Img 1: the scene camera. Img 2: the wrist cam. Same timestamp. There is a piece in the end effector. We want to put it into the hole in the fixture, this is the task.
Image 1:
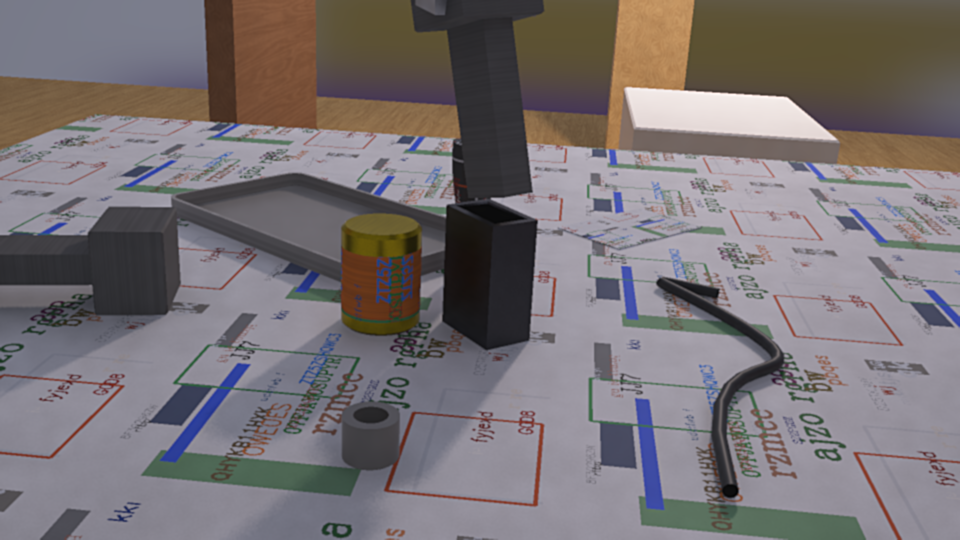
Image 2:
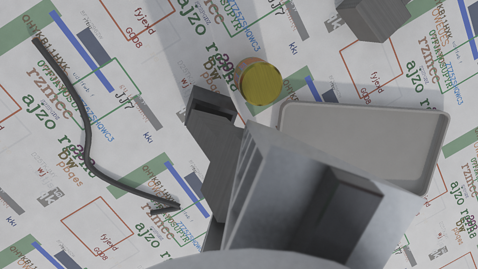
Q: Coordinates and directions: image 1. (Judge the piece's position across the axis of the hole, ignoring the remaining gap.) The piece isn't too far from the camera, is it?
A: No, it isn't.

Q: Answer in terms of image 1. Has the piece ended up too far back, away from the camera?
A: No

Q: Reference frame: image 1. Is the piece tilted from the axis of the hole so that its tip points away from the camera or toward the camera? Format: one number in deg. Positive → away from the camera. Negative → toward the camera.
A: -11

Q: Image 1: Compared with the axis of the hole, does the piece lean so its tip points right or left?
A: right

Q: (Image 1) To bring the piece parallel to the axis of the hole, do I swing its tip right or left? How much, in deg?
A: left, 10°
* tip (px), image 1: (500,195)
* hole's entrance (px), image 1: (491,212)
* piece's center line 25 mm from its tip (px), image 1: (493,141)
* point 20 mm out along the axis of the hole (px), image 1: (493,170)
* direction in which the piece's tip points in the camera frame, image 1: [0.13, 0.98, 0.15]
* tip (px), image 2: (206,122)
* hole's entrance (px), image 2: (211,118)
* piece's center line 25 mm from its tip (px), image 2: (215,132)
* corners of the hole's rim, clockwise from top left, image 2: (196,103), (232,115), (225,133), (190,122)
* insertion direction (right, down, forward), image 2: [-0.13, -0.32, 0.94]
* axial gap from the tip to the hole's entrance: 9.0 mm
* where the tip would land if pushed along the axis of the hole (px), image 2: (206,119)
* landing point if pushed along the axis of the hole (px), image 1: (498,214)
